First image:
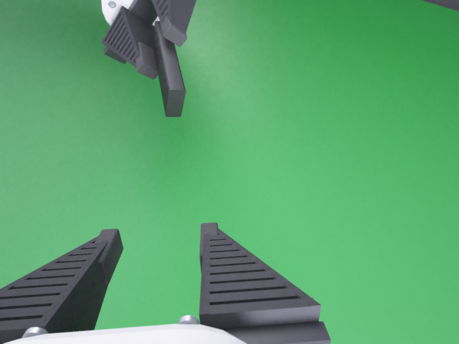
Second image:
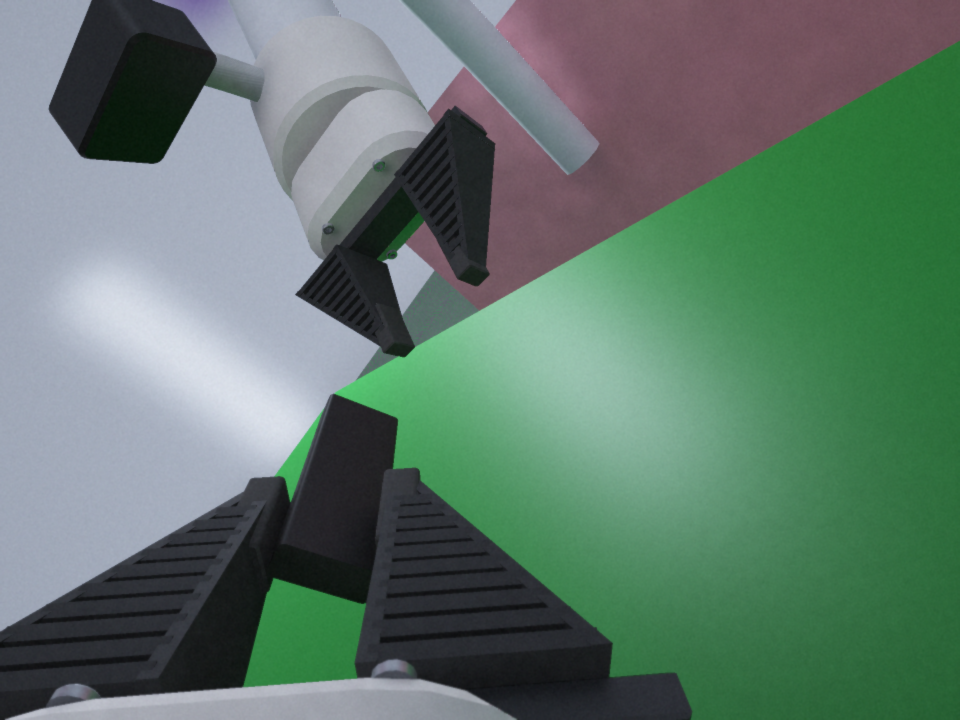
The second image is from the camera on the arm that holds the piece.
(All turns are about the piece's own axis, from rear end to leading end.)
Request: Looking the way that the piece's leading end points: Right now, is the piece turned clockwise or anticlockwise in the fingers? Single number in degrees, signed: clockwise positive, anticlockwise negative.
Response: 29

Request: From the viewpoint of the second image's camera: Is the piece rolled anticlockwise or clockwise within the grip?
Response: Clockwise

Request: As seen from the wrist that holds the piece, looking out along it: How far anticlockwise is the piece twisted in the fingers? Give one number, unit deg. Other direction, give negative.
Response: -29
